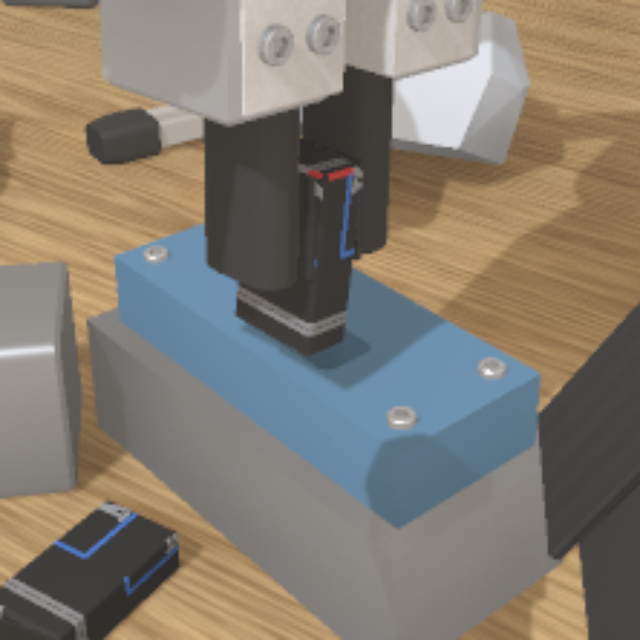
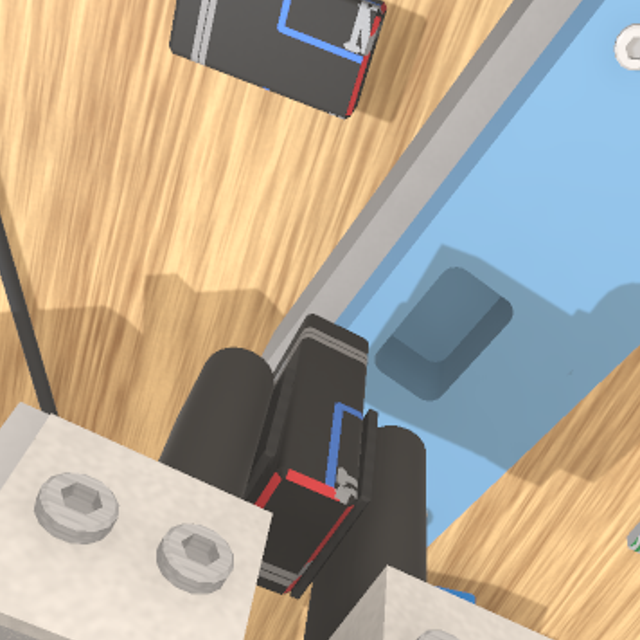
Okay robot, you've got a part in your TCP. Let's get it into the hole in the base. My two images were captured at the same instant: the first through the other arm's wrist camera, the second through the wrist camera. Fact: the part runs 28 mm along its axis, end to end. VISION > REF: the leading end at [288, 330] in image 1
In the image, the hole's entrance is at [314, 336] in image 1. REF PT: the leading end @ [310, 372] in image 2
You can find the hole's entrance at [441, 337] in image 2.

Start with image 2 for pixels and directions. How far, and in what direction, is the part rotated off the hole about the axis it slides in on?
6 degrees counterclockwise
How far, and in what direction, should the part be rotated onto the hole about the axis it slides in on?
6 degrees clockwise
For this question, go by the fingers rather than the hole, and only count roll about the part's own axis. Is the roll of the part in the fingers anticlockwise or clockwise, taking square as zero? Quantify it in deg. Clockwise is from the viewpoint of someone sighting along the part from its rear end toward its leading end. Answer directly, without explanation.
0 degrees
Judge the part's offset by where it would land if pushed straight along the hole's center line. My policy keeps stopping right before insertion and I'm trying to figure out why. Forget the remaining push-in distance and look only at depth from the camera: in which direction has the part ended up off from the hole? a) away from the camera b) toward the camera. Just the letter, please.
a
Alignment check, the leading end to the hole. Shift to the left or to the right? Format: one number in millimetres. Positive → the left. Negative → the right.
-15
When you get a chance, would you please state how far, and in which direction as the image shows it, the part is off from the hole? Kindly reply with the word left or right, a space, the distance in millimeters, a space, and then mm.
left 15 mm
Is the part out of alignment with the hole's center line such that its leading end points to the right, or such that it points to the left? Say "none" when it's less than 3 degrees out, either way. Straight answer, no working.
Left
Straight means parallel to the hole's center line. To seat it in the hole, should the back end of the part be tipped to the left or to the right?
left
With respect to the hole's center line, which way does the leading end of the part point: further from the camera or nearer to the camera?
Nearer
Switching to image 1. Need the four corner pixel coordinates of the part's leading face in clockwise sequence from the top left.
[239, 318], [271, 306], [338, 343], [306, 357]
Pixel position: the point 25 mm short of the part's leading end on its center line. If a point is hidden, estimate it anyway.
[303, 176]
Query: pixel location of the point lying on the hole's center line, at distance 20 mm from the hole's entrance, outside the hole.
[312, 229]
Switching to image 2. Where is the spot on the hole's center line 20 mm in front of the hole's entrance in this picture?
[428, 420]
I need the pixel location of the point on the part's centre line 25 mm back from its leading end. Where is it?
[286, 515]
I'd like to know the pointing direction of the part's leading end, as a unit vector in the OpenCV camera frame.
[0.03, -0.62, 0.78]
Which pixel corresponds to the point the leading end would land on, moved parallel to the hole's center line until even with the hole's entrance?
[326, 332]
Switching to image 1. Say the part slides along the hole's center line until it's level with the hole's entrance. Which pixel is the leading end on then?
[290, 389]
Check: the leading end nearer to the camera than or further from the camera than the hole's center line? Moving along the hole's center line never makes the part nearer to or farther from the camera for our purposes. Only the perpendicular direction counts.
Nearer
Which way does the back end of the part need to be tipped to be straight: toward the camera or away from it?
The back end needs to be tipped toward the camera.
